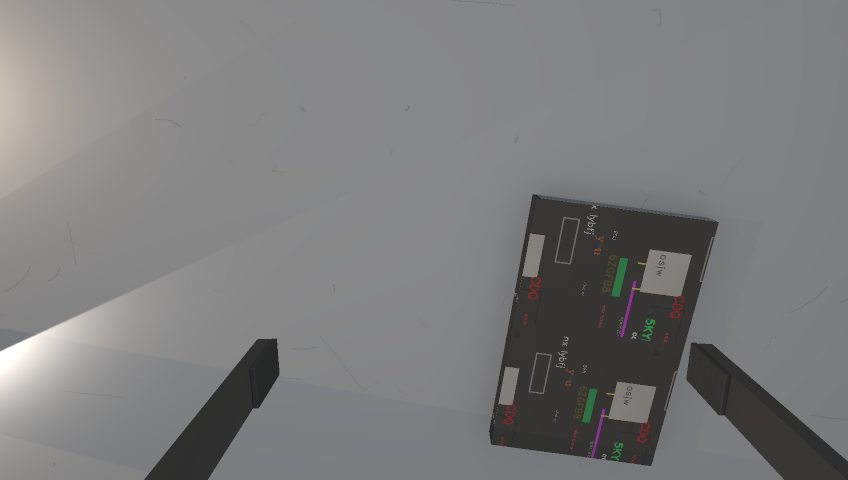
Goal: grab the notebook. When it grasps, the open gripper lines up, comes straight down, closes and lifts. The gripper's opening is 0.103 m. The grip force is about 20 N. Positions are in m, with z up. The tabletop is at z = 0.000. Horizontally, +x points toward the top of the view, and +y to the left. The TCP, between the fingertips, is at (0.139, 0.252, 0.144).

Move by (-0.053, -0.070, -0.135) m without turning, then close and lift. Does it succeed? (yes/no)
yes

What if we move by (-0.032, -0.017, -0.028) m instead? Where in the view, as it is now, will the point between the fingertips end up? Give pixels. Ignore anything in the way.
(526, 411)

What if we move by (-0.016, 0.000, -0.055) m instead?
(468, 327)

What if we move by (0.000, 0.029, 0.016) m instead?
(357, 390)

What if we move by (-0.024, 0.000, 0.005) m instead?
(479, 453)

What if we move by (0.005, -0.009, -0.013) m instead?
(511, 319)

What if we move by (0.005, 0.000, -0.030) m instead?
(473, 299)

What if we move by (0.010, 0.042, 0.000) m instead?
(314, 318)

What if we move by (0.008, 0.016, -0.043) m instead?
(422, 275)
